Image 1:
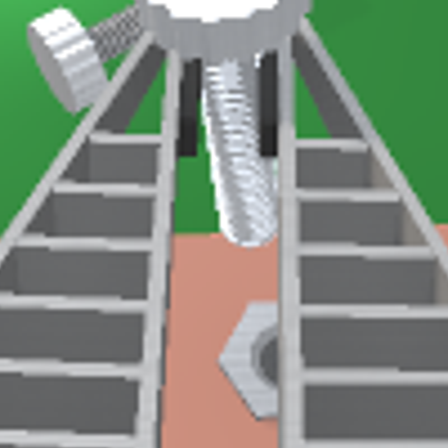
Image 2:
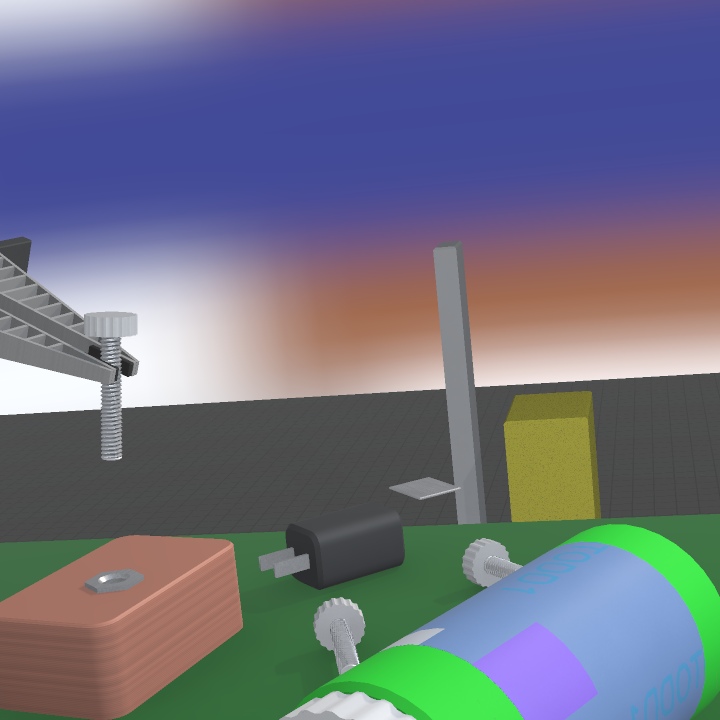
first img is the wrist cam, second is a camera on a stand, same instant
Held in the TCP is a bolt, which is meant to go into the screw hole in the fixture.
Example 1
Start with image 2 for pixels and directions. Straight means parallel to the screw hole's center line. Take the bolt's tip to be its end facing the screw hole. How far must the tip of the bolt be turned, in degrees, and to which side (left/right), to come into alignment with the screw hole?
7 degrees, right
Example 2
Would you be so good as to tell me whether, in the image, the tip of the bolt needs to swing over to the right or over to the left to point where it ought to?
It needs to swing 7° over to the right.
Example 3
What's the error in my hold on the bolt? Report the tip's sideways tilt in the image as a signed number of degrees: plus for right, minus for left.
-7°
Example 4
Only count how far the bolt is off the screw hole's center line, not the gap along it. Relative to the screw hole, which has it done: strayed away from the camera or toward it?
away
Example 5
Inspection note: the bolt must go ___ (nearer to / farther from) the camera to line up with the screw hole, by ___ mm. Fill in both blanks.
Nearer to, 5.0 mm
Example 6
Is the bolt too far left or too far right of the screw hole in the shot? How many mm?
Right, 5.1 mm
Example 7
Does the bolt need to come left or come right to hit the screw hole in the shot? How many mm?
Left, 5.1 mm
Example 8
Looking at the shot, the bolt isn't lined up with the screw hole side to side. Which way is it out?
Right
